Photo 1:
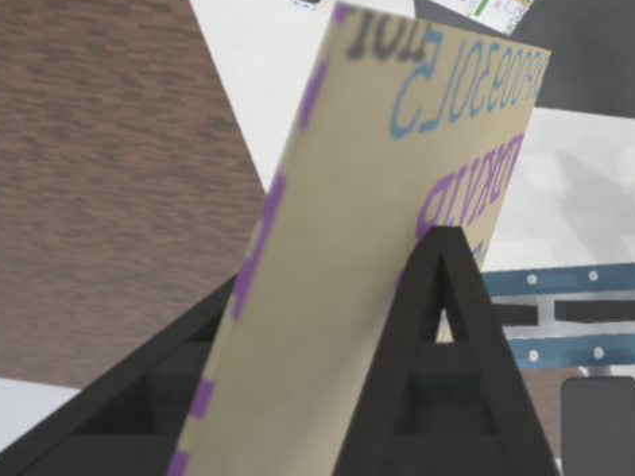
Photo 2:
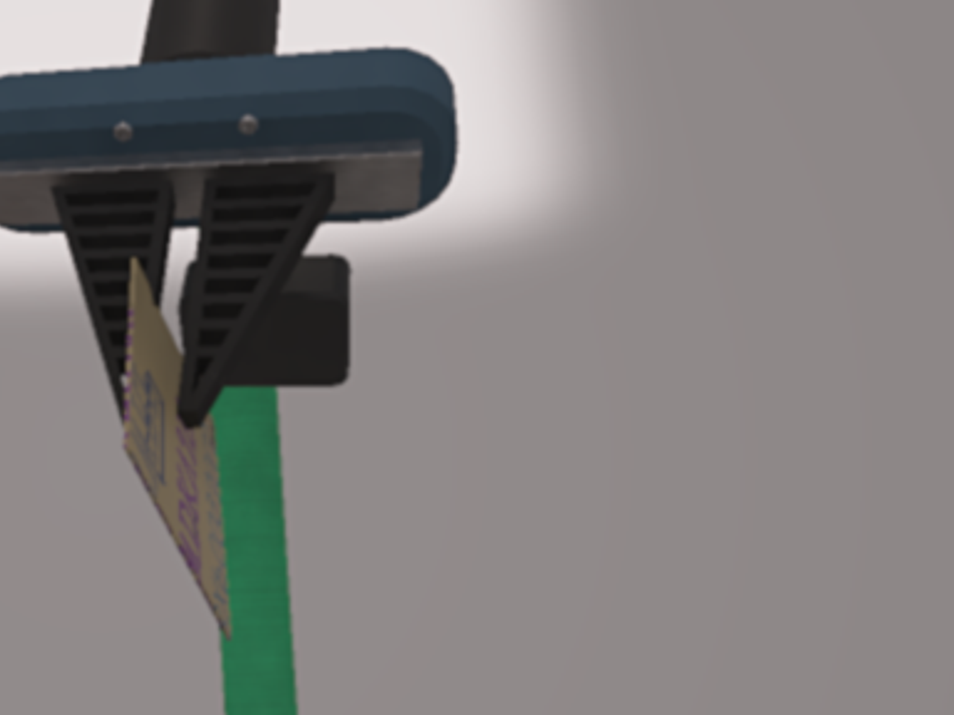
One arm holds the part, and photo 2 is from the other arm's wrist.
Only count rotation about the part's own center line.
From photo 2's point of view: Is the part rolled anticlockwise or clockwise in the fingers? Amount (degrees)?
18.2° anticlockwise
